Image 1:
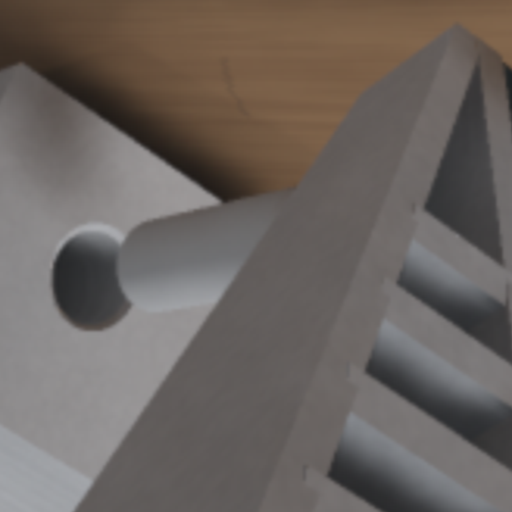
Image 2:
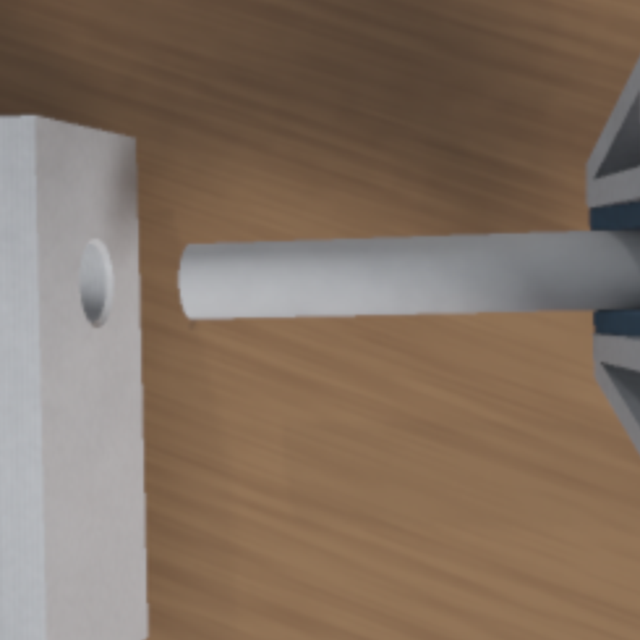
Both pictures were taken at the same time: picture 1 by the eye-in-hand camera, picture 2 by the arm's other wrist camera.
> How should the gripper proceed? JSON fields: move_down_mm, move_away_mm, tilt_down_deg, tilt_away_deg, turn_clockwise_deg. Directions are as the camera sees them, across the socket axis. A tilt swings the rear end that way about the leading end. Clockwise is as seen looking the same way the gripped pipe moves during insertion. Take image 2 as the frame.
{"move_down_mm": -0.1, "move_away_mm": 0.1, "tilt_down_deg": 0, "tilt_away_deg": 0, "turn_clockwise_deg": 0}
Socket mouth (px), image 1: [94, 276]
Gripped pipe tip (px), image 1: [155, 265]
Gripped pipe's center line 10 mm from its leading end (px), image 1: [224, 251]
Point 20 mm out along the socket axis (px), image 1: [227, 249]
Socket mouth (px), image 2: [97, 283]
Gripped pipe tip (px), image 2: [191, 281]
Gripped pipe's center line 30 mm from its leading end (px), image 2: [505, 272]
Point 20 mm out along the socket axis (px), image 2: [297, 278]
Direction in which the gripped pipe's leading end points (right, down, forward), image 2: [-0.97, 0.03, 0.23]
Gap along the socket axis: 9.6 mm
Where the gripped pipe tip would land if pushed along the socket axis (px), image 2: [96, 283]
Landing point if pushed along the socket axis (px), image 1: [95, 277]
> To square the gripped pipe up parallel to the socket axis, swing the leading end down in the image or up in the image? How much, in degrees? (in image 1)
0 deg
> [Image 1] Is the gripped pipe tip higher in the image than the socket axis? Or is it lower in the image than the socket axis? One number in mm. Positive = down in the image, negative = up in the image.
0.1
